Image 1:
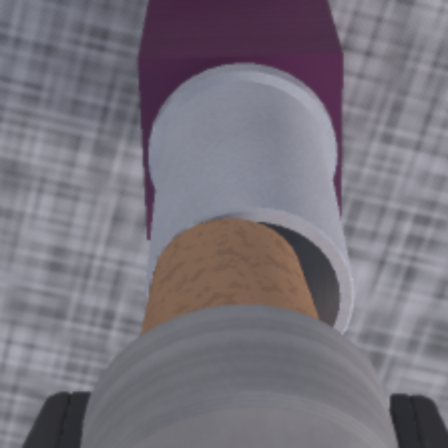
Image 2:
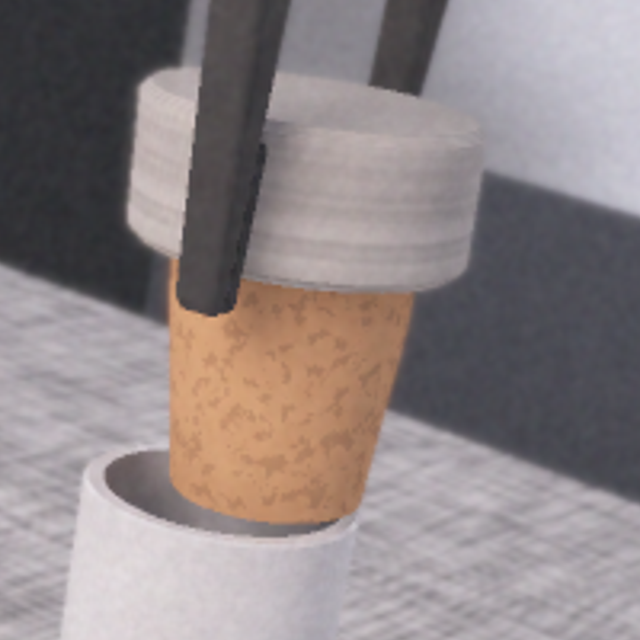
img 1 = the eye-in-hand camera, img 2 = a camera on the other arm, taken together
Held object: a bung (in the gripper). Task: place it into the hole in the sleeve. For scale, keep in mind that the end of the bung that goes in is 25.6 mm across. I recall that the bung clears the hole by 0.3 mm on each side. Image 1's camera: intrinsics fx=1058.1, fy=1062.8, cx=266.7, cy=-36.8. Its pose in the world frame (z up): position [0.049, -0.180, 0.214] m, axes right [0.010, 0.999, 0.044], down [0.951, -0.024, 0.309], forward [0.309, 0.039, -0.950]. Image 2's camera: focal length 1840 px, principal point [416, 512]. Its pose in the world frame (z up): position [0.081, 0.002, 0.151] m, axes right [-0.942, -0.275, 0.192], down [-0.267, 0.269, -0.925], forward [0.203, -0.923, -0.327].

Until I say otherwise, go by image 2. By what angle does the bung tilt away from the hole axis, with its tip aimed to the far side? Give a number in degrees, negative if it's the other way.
1
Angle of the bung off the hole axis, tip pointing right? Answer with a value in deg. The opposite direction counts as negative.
2
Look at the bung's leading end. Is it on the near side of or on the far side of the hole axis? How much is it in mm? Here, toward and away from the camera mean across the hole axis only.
2 mm to the far side
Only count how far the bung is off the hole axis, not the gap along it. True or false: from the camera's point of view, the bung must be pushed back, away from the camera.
False
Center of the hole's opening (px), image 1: [249, 301]
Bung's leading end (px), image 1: [227, 282]
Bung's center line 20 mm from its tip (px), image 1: [233, 382]
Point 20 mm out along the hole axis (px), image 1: [254, 398]
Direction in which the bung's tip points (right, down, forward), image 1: [-0.08, -0.34, 0.94]
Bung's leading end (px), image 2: [266, 486]
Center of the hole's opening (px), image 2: [223, 490]
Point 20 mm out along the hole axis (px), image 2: [253, 315]
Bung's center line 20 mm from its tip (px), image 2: [289, 312]
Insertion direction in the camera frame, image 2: [-0.19, 0.93, 0.33]
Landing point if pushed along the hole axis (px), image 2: [265, 492]
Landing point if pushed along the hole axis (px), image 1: [227, 279]
